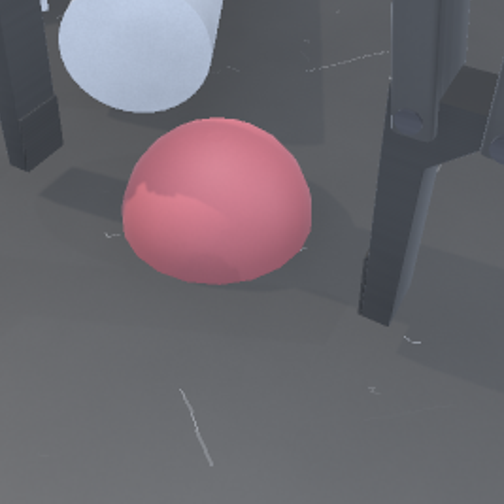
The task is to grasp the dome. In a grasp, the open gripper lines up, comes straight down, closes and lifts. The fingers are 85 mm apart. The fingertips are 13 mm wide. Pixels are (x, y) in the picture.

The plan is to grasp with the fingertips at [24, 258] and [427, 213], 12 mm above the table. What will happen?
A finger catches its edge, and pushes it aside.
